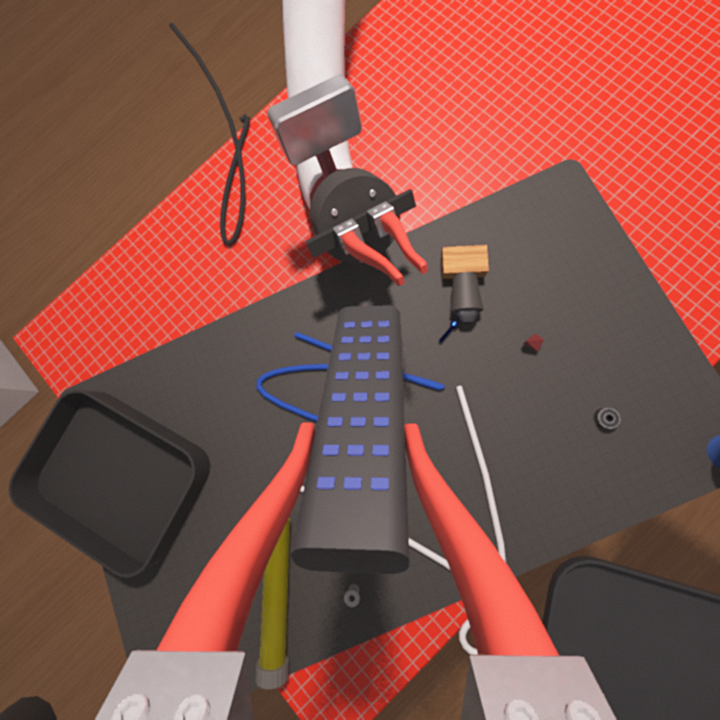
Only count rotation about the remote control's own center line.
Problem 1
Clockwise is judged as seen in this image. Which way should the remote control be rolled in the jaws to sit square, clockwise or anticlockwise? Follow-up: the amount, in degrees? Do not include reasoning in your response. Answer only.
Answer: clockwise, 5 degrees
